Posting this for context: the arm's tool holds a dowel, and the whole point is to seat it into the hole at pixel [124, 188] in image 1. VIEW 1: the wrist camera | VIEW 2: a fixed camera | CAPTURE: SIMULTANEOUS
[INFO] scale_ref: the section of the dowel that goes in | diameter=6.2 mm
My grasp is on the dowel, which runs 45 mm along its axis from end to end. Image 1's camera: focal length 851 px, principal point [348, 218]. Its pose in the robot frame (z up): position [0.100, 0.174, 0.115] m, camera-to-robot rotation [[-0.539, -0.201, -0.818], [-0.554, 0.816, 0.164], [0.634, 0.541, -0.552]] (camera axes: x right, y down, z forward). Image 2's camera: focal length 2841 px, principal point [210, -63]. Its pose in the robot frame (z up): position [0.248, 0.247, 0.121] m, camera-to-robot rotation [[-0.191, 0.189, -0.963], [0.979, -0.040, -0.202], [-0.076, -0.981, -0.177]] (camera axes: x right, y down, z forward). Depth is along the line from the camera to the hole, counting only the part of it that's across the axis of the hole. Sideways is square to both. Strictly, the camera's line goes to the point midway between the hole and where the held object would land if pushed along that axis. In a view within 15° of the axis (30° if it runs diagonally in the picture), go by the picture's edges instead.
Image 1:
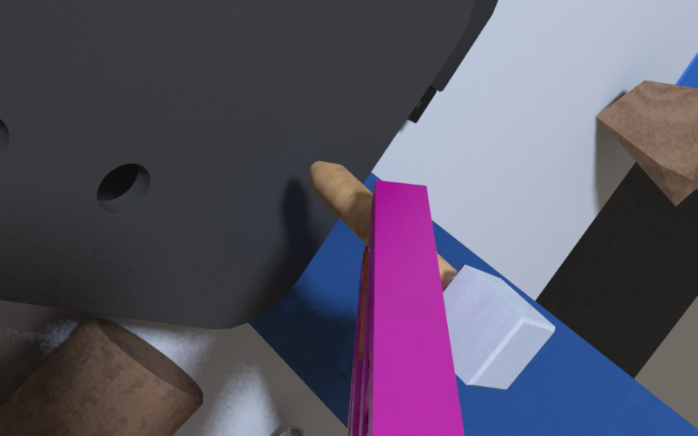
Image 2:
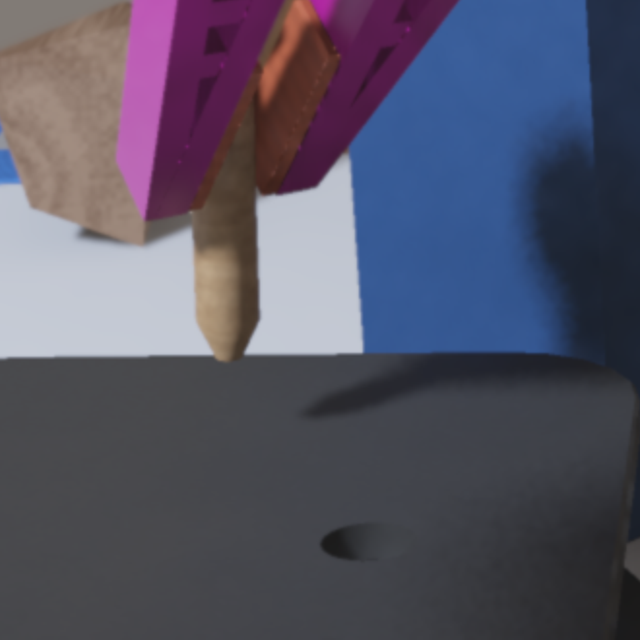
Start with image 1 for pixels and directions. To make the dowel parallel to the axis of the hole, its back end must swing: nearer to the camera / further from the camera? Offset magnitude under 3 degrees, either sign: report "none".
none

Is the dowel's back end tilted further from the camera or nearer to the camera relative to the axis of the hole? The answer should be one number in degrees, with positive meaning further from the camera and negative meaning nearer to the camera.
-1

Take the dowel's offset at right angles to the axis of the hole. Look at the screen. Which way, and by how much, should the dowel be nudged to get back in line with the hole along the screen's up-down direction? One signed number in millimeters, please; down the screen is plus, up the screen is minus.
+21.9 mm

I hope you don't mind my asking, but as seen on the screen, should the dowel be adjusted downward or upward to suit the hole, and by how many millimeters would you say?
Downward, 21.9 mm

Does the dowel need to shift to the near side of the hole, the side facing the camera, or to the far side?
near

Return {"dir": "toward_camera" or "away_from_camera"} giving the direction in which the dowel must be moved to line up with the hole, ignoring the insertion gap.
{"dir": "toward_camera"}

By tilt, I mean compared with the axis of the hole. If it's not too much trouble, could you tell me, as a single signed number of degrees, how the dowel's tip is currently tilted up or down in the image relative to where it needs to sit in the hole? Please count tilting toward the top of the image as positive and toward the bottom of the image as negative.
+3°
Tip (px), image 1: [316, 168]
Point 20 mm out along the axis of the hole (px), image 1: [198, 268]
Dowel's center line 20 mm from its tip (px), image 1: [394, 243]
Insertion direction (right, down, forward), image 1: [-0.63, -0.54, 0.55]
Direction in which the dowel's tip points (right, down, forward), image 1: [-0.59, -0.57, 0.57]
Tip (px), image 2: [229, 356]
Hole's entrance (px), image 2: [368, 541]
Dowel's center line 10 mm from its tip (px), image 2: [225, 256]
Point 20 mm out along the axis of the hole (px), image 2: [353, 320]
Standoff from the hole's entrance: 8.7 mm
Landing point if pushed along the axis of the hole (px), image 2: [236, 443]
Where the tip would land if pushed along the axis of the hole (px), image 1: [283, 140]

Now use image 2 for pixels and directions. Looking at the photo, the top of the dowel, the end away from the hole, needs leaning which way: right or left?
left

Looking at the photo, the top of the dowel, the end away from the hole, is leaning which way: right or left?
right

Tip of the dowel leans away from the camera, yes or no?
Yes

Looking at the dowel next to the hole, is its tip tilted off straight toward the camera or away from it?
Its tip is tilted off away from the camera.

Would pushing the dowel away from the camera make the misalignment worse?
Yes

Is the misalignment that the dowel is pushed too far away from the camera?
Yes

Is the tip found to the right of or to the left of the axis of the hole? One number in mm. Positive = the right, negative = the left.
-11.4

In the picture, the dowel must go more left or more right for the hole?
More right
